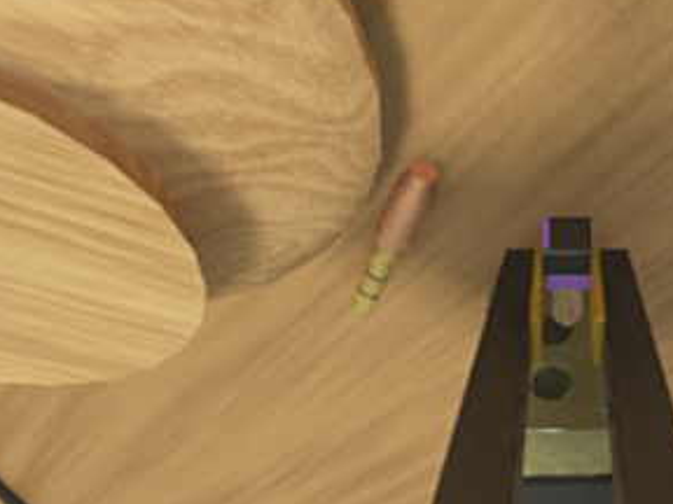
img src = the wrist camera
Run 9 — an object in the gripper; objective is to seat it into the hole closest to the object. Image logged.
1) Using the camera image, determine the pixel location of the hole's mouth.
(551, 327)
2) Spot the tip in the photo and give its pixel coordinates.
(567, 322)
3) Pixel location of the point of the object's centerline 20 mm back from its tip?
(567, 269)
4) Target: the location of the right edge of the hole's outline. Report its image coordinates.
(570, 327)
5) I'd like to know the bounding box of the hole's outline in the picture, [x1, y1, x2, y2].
[532, 312, 570, 342]
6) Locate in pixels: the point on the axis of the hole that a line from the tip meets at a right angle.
(551, 322)
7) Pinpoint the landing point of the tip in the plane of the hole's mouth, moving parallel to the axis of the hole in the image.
(567, 327)
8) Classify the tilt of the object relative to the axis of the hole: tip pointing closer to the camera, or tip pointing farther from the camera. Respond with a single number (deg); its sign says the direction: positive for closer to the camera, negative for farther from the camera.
0
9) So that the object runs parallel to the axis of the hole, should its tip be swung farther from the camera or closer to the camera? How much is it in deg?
0°
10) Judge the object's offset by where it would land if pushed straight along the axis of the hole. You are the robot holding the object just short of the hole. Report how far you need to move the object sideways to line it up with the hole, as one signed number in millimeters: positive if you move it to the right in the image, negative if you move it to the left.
-4 mm
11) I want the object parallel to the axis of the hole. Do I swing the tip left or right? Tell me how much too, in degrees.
0°
